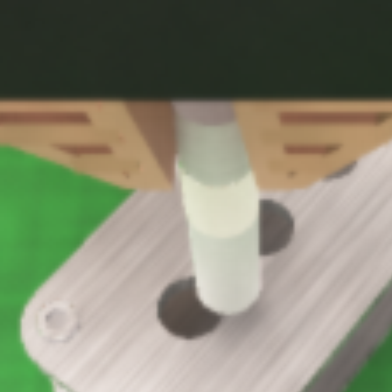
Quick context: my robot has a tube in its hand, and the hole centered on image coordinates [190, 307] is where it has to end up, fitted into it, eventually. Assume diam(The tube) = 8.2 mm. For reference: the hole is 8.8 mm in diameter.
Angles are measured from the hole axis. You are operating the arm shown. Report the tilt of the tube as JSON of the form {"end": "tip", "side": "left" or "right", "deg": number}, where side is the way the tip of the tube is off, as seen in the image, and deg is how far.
{"end": "tip", "side": "left", "deg": 1.7}
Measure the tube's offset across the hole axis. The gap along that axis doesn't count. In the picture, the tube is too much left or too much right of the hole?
Too much right
